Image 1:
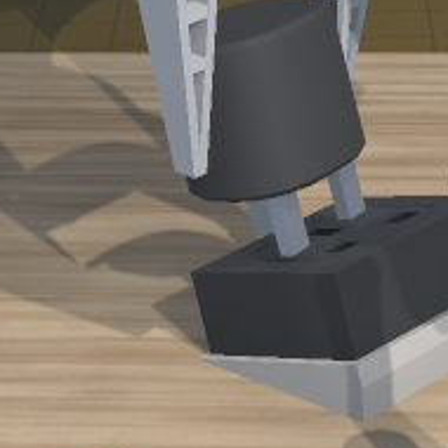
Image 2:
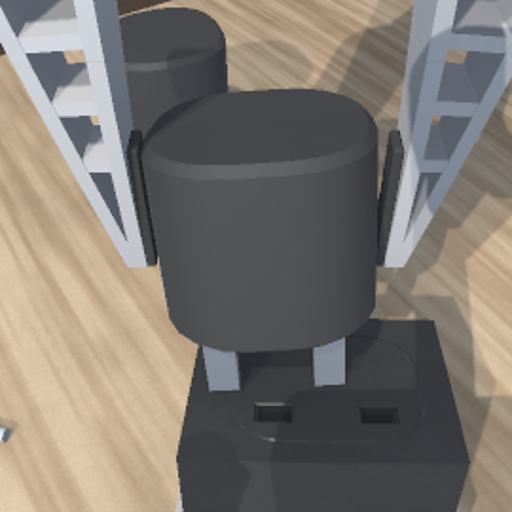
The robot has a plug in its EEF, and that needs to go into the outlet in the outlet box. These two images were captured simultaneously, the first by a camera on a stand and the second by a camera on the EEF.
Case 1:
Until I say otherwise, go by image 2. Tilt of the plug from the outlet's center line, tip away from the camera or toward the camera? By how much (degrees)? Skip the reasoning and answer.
Away, 3°
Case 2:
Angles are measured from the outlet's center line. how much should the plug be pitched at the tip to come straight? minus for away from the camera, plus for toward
+3°
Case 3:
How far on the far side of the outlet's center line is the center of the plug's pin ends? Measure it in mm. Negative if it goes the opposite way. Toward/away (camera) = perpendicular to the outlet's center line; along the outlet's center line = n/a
5.5
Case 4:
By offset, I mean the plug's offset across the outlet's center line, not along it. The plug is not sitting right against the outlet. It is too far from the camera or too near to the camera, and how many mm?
Too far from the camera, by 5.5 mm.
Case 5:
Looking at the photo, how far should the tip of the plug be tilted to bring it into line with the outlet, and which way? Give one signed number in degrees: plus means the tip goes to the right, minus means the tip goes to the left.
-4°
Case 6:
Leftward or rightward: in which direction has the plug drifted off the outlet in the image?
Leftward
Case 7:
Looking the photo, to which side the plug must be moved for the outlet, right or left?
Right
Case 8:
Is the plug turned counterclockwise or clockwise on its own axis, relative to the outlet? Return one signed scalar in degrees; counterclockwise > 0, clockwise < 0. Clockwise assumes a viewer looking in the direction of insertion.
2
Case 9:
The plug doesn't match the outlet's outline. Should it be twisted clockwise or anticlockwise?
clockwise
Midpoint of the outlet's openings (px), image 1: (345, 231)
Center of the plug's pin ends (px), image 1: (295, 232)
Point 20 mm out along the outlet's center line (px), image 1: (326, 153)
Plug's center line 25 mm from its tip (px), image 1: (270, 136)
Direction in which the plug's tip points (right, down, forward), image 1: [0.23, 0.95, 0.18]
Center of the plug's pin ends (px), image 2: (276, 354)
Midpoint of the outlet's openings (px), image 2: (325, 384)
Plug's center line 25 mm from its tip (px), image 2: (269, 258)
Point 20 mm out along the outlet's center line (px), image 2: (330, 308)
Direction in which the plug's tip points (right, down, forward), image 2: [0.07, 0.82, 0.57]
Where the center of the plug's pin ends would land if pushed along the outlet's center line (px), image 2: (276, 366)
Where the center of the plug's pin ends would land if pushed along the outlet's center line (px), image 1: (298, 246)
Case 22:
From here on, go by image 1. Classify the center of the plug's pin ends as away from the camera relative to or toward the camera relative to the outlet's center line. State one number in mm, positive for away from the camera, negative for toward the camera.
-3.3
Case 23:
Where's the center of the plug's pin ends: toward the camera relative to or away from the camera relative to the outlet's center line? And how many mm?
Toward, 3.3 mm
